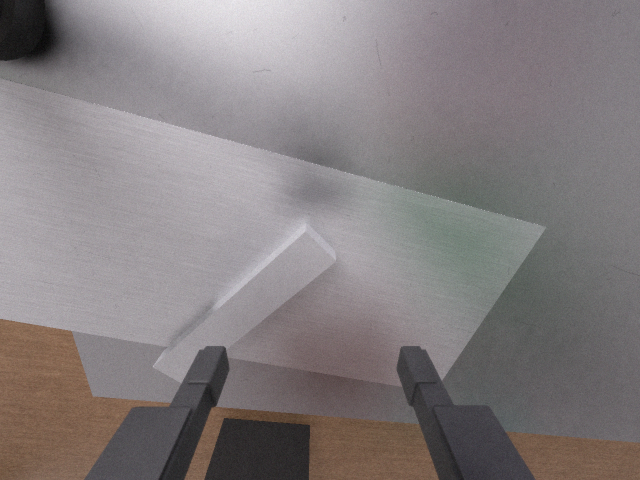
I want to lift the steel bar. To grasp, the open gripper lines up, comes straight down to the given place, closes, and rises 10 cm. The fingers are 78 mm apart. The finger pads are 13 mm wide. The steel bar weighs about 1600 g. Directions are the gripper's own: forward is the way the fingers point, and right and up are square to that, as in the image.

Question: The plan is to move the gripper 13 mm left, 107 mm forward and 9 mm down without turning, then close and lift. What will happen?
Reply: The fingers miss it, and close on air.
